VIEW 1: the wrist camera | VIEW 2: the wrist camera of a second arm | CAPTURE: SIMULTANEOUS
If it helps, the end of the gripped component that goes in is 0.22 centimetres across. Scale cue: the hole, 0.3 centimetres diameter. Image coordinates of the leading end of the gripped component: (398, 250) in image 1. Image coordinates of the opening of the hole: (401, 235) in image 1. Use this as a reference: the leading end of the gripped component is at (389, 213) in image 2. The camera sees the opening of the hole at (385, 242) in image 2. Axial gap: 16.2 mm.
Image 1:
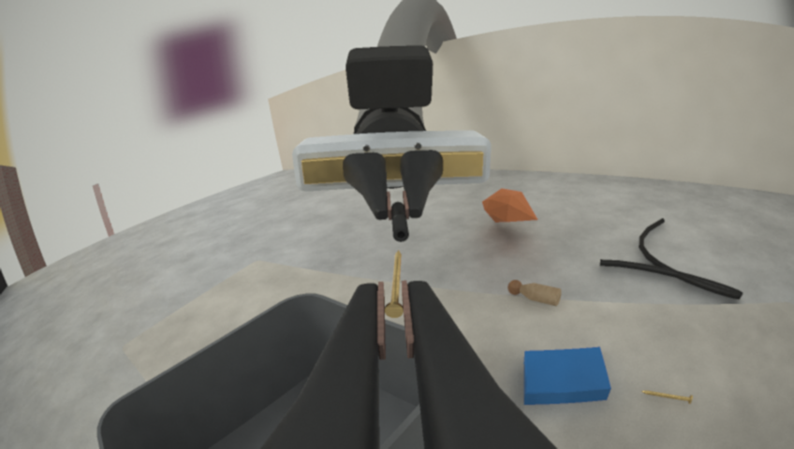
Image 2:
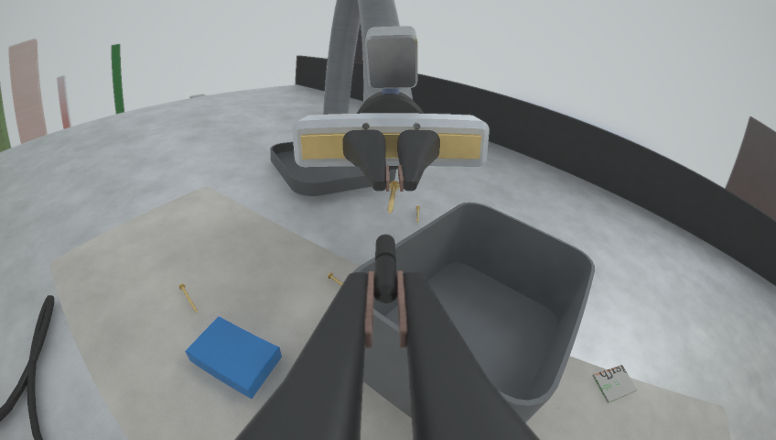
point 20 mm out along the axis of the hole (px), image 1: (404, 263)
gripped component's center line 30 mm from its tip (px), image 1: (394, 308)
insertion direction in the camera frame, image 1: [-0.04, -0.41, 0.91]
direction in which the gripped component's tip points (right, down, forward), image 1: [0.04, -0.42, 0.91]
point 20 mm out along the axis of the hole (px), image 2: (385, 216)
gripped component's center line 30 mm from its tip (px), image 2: (394, 186)
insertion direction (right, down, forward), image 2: [0.01, 0.42, -0.91]
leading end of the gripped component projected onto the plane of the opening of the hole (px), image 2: (390, 234)
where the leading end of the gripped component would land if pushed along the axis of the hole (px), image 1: (396, 229)
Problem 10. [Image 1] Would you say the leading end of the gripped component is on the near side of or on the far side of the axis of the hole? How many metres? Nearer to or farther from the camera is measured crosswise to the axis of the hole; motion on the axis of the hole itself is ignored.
near side, 0.0029 m
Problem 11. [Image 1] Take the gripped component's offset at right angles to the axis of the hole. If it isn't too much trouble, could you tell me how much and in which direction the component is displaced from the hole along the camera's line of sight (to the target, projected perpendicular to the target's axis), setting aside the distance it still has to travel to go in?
2.9 mm toward the camera
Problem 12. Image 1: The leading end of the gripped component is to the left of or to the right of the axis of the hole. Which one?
left
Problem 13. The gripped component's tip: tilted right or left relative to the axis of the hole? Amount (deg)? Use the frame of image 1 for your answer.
right, 5°
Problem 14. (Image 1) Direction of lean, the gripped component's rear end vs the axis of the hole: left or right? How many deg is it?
left, 5°
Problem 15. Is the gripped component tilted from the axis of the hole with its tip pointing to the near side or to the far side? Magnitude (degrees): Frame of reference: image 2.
0°
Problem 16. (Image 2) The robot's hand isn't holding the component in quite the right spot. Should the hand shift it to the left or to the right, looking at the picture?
It should shift it to the left.
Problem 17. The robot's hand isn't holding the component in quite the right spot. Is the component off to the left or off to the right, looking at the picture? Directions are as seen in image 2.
It's off to the right.
